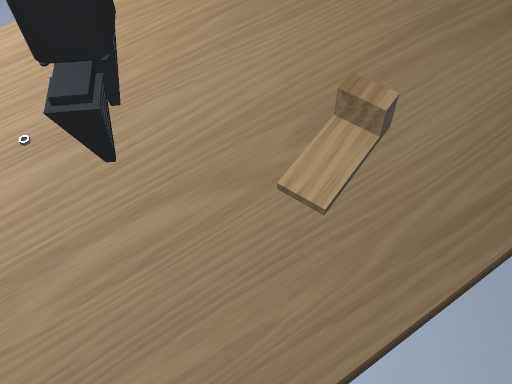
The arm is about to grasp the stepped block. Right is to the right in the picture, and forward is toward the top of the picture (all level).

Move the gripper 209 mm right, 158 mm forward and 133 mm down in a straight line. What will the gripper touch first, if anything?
The stepped block
